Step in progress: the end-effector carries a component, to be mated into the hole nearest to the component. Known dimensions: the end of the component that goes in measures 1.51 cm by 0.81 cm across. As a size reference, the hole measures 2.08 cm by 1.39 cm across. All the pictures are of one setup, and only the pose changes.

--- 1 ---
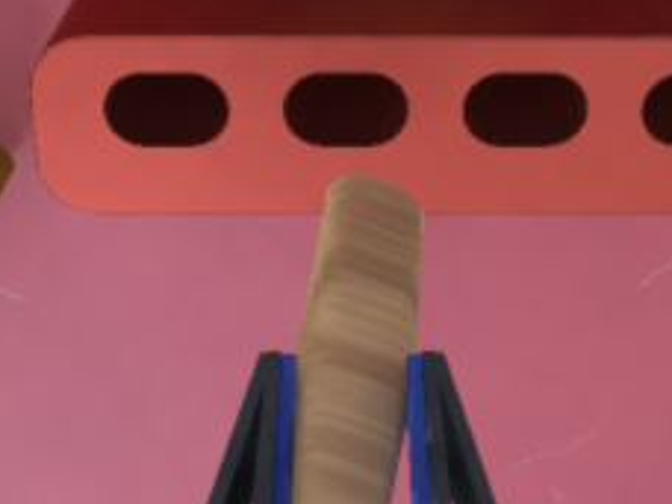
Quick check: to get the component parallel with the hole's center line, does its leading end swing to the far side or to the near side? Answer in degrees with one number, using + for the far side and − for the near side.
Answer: -0.1

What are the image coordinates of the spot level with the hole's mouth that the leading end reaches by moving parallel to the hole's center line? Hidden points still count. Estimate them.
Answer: (374, 144)

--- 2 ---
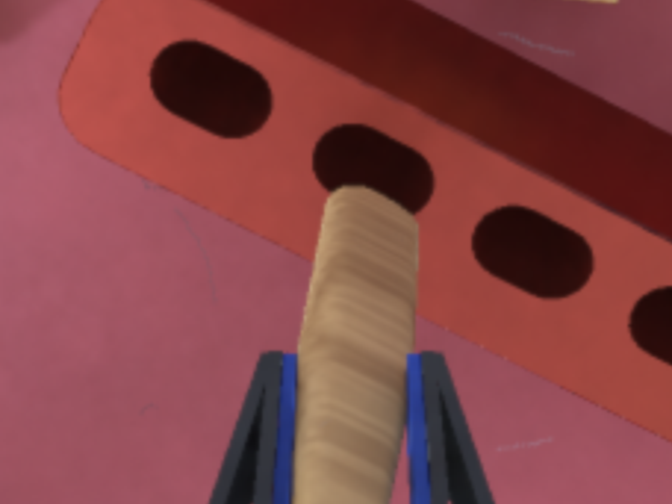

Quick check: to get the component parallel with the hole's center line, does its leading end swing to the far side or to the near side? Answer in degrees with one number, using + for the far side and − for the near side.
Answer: -0.1

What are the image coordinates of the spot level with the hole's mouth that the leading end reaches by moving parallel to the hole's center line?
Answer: (376, 178)

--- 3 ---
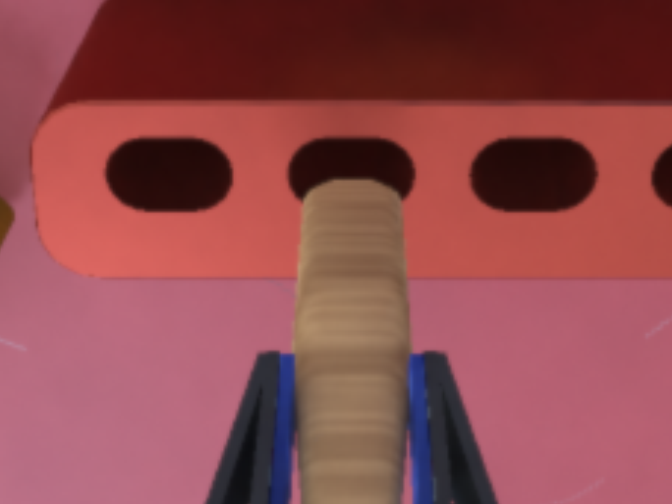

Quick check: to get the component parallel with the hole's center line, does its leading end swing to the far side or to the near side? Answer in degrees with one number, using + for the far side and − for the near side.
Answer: -0.3

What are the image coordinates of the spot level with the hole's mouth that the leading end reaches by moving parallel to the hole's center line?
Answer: (352, 164)
